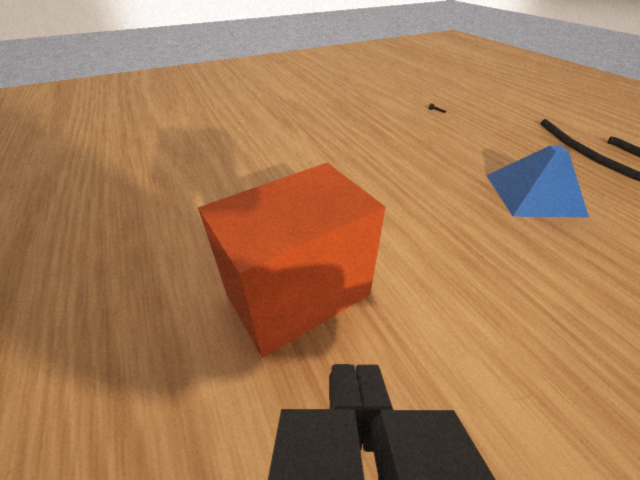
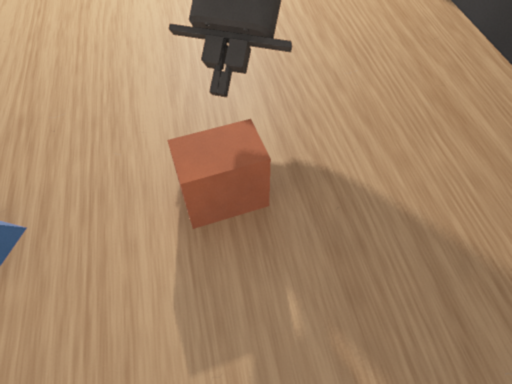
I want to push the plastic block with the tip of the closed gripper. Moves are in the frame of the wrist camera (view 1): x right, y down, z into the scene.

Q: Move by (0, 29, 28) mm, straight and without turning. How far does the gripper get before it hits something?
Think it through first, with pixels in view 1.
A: Path of the gripper's tip: (355, 382) to (347, 426)
Height above the table: 52 mm to 11 mm
Nothing is in the way.
Answer: All the way
